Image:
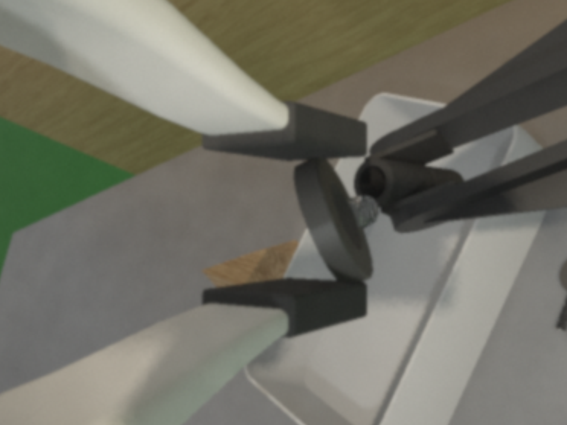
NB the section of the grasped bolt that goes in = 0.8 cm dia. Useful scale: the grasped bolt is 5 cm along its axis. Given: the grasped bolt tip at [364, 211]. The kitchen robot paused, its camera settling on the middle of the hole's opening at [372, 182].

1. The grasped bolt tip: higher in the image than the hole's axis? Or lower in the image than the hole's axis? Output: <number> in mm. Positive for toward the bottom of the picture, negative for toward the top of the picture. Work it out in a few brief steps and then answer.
Tip at [364, 211], hole at [372, 182]
Gap along the axis ≈ 3.5 mm
Pushed straight in, it lands at [372, 211]
Its miss has a component of 28.7 px toward the bottom of the picture
Scale that way ≈ 3.88 px/mm
Offset = 28.7 / 3.88 = 7.4 mm
So: 7.4

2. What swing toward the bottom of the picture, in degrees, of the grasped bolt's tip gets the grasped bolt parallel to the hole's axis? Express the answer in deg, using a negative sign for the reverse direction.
2

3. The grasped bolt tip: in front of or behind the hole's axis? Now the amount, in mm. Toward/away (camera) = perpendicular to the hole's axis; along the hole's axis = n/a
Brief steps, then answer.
Tip at [364, 211], hole at [372, 182]
Gap along the axis ≈ 3.5 mm
Pushed straight in, it lands at [372, 211]
Its miss has a component of 1.9 px toward the viewer
Scale that way ≈ 3.13 px/mm
Offset = 1.9 / 3.13 = 0.6 mm
So: 0.6 mm in front

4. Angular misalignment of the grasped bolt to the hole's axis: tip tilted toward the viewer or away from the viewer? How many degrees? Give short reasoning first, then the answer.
If it were straight, the grasped bolt would be seen about 37° from end-on
It's seen about 9° from end-on
Its rear end leans 37 - 9 = 28° toward the viewer, so its tip points away from the viewer
So: 28 degrees away
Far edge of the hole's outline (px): [358, 181]
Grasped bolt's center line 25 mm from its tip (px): [346, 216]
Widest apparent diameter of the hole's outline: 34 px
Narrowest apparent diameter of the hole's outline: 28 px
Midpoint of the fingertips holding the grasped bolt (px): [325, 219]
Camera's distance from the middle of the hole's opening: 16.2 cm
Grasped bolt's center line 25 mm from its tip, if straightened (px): [296, 208]
